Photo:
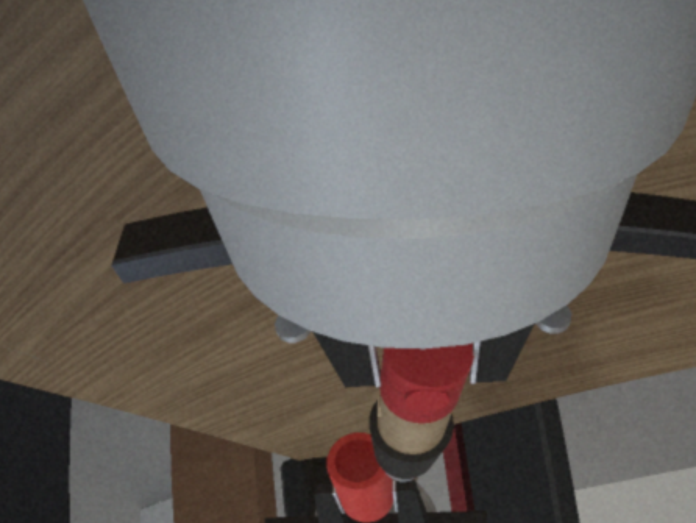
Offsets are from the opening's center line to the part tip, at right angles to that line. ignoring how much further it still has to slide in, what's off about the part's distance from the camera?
it's too close
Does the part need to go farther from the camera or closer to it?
Farther from the camera, by 4.7 mm.
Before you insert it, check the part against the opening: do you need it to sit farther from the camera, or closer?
Farther
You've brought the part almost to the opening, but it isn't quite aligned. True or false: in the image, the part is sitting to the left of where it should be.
False
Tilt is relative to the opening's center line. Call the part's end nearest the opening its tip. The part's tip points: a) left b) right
a
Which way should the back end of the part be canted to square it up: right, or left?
It should be canted left.
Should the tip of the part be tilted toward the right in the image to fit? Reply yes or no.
yes
